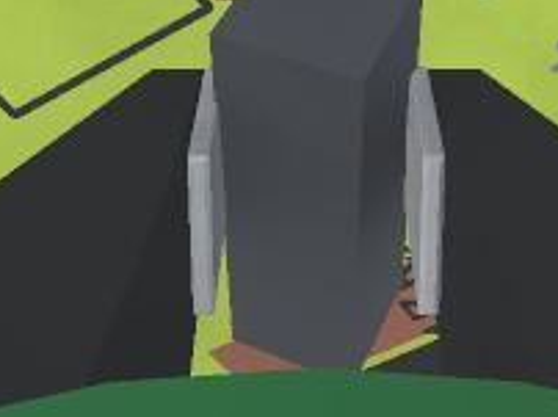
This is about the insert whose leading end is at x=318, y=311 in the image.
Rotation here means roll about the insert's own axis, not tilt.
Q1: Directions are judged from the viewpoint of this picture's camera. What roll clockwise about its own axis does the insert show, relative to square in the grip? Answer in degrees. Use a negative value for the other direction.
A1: 23.9

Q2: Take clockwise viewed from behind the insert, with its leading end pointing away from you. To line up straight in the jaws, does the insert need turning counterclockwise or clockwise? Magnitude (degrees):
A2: 23.9 degrees counterclockwise

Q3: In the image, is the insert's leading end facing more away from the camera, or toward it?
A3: Away

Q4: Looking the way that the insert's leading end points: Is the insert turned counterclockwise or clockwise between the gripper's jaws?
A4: Clockwise
